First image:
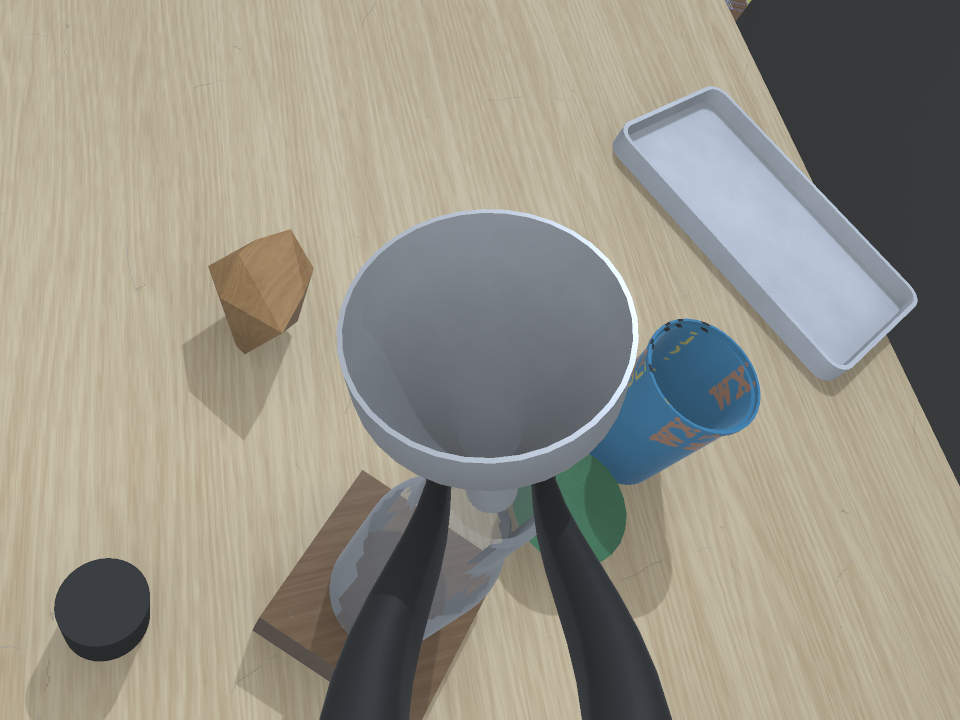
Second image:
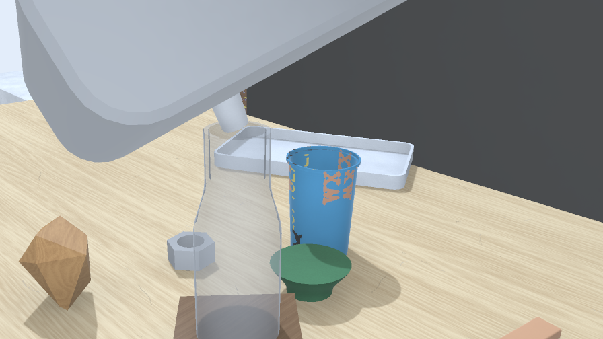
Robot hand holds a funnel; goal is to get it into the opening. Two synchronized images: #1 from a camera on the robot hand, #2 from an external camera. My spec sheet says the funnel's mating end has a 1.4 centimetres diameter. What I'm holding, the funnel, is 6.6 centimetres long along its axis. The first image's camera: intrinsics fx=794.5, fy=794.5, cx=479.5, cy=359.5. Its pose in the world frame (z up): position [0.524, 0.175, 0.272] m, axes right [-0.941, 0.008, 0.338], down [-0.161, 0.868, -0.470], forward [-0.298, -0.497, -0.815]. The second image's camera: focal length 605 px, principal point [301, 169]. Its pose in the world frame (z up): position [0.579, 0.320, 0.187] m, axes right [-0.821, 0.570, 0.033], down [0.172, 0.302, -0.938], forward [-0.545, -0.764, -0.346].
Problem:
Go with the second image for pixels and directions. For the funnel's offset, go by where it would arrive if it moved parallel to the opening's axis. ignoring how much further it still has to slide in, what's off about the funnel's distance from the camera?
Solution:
it's too close
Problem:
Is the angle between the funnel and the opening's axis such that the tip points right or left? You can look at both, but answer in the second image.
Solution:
right
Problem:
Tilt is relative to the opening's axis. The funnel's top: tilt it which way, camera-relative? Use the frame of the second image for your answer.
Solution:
Away from the camera.
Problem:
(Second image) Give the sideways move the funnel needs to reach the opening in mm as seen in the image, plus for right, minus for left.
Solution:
+0.8 mm
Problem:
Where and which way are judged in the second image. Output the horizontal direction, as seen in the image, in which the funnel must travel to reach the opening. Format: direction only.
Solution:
right
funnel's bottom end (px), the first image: [491, 488]
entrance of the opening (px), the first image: [494, 487]
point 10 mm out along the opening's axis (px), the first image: [511, 471]
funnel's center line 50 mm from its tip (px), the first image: [488, 376]
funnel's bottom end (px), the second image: [235, 124]
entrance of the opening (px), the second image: [237, 129]
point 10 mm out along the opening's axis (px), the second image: [237, 105]
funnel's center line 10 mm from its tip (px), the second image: [226, 103]
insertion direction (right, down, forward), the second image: [-0.03, 0.94, 0.35]
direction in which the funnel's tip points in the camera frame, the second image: [0.27, 0.82, 0.51]
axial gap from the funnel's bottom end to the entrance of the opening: 2.6 mm
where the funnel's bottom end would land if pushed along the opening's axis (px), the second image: [235, 131]
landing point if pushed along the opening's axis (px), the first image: [487, 492]
